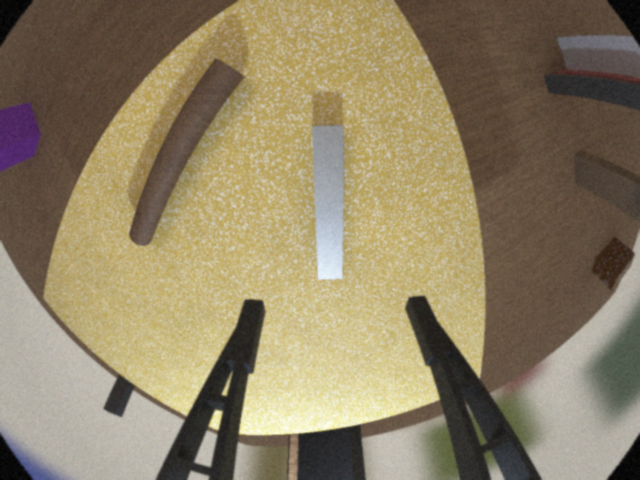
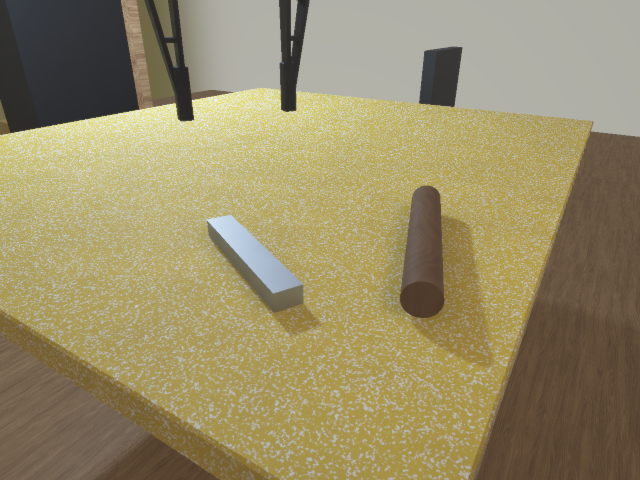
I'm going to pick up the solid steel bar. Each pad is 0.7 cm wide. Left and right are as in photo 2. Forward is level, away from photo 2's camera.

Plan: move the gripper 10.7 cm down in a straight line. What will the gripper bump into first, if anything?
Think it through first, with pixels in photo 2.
Path of the gripper's tip: [240, 114] to [249, 240]
Height above the table: 13.0 cm to 2.3 cm
Nothing is in the way.
Answer: Nothing
